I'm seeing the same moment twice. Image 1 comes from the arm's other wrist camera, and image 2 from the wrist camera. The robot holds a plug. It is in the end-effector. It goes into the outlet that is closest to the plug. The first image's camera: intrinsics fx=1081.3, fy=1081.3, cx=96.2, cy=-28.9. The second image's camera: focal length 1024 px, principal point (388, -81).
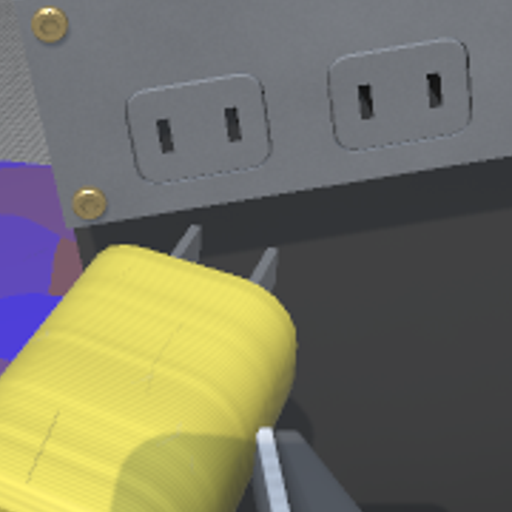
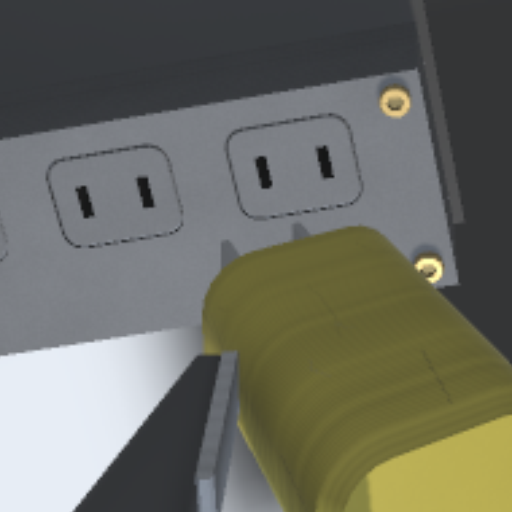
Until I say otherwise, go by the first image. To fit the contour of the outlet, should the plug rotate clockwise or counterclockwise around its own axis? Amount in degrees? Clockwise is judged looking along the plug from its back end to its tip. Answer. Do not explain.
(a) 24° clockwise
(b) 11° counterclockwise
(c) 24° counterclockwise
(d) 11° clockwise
b
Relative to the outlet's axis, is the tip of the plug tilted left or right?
Right
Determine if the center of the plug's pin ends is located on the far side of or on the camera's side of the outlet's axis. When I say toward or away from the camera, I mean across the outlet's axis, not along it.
Far side
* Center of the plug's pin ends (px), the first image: (234, 251)
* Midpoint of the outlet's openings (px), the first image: (199, 130)
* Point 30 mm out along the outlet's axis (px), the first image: (217, 223)
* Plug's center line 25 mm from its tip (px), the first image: (171, 353)
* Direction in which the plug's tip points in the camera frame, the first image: [0.45, -0.35, 0.82]
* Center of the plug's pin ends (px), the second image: (260, 247)
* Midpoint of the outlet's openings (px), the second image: (294, 167)
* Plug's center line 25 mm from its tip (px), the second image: (318, 325)
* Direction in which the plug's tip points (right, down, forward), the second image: [-0.45, -0.19, 0.87]
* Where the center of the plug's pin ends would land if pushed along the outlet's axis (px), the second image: (282, 155)
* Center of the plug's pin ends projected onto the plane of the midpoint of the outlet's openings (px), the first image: (210, 143)
